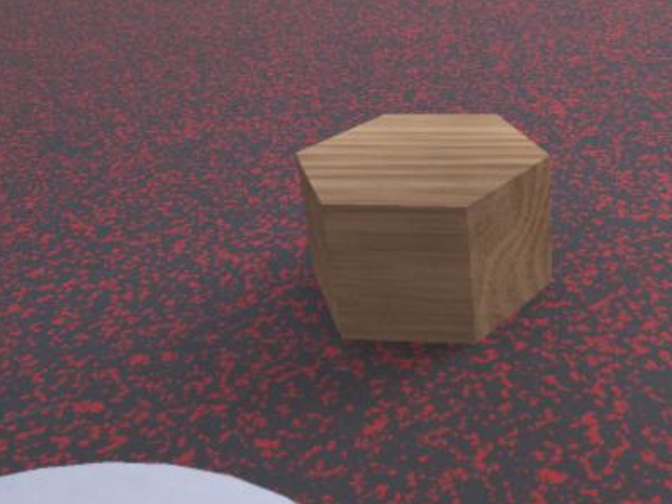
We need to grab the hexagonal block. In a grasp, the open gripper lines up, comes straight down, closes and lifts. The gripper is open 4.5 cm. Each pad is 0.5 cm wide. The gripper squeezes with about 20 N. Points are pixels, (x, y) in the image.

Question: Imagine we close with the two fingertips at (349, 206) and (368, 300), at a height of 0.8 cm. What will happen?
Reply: A finger hits the hexagonal block on the way in.
